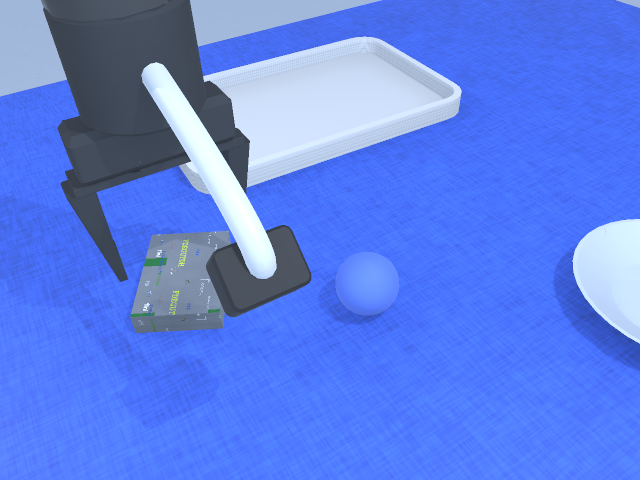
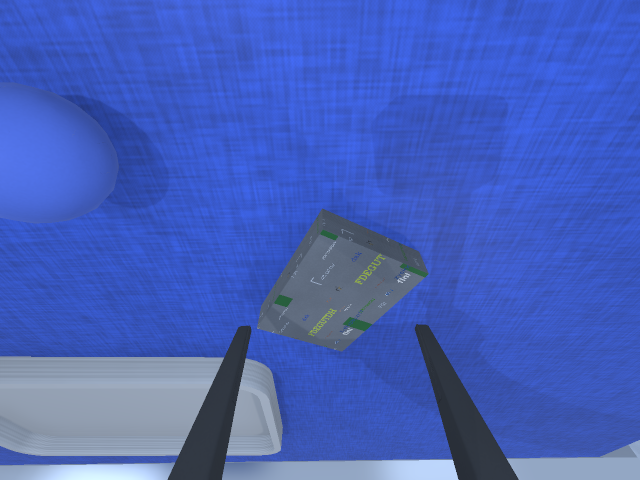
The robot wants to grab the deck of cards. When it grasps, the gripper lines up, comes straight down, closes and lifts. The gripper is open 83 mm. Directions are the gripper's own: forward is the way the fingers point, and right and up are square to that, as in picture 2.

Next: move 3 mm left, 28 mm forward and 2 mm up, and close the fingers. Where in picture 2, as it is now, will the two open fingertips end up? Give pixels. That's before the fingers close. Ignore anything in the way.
(254, 282) and (398, 281)

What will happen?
A finger hits the deck of cards on the way in.

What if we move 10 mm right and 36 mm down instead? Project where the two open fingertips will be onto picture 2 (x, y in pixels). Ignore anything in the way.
(277, 362) and (418, 361)

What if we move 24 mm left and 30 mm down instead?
(218, 357) and (362, 356)

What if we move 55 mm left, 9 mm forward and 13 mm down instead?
(158, 327) and (306, 326)

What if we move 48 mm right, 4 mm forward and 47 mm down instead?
(341, 364) and (473, 363)

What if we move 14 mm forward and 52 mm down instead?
(267, 352) and (392, 351)
